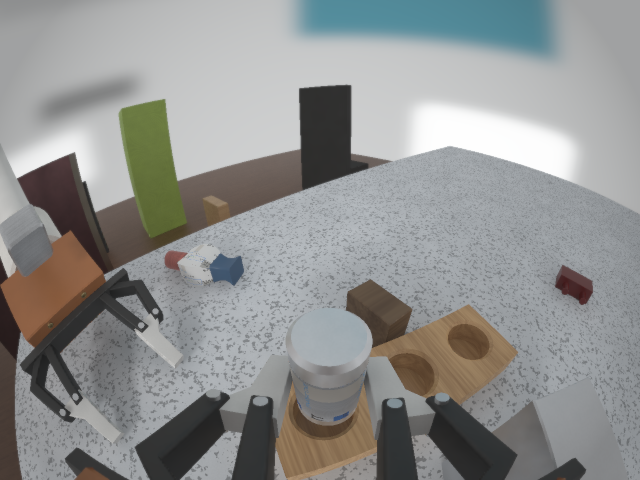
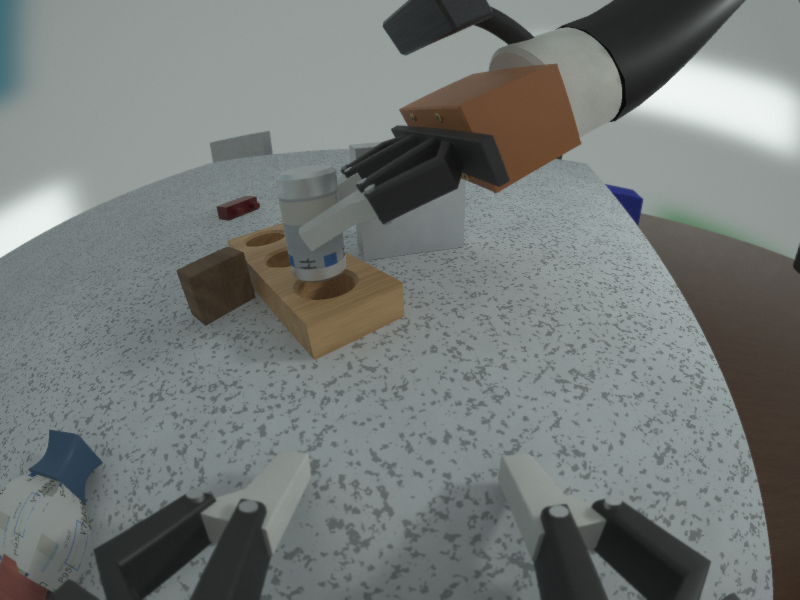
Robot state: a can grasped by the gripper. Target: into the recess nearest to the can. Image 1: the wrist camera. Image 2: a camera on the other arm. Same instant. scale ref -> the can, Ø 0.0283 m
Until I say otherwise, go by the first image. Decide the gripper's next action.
Shift the can 1.9 mm left and 2.0 mm to the near side. Then guide it straight in.
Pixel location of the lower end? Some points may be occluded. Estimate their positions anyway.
(327, 400)
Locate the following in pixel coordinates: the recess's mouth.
(323, 408)
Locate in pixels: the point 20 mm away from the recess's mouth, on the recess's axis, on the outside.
(323, 391)
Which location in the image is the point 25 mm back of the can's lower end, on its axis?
(328, 376)
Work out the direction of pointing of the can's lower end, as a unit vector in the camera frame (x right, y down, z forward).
[0.01, 0.86, 0.50]
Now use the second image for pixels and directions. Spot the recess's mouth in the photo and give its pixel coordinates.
(325, 282)
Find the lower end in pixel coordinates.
(319, 271)
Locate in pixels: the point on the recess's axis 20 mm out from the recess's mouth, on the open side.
(320, 246)
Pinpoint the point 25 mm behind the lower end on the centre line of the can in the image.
(312, 225)
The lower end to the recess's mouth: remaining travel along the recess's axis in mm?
6.0 mm
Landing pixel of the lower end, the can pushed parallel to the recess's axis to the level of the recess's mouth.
(321, 281)
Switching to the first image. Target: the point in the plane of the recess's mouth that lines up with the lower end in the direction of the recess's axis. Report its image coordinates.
(327, 404)
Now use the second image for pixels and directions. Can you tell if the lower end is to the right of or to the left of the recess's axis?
Left
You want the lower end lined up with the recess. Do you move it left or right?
Right
